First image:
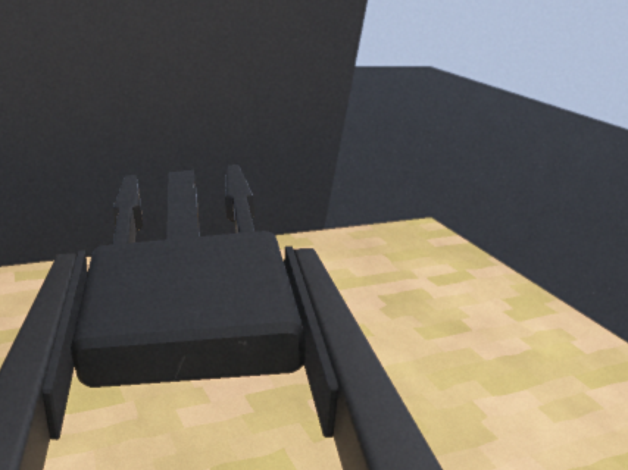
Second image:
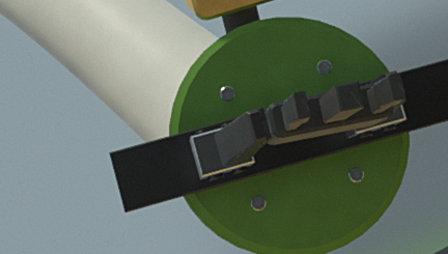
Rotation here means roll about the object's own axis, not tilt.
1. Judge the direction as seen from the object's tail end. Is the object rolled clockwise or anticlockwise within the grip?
anticlockwise
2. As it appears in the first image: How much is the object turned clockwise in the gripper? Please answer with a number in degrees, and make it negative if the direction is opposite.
-5
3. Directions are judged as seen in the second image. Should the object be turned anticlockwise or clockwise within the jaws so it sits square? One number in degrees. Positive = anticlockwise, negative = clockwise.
5
